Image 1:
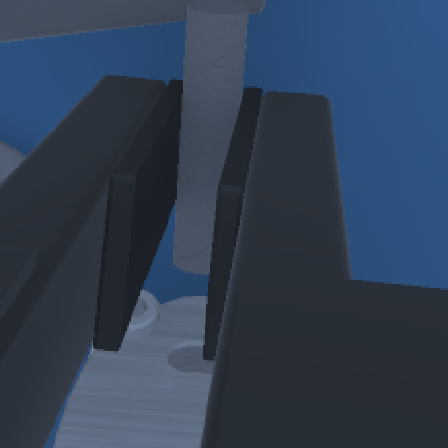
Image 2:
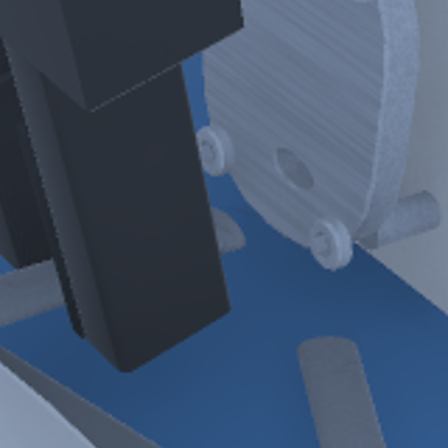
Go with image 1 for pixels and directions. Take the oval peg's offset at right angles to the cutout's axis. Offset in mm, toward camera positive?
-4.9 mm
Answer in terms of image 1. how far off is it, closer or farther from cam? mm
farther, 4.9 mm
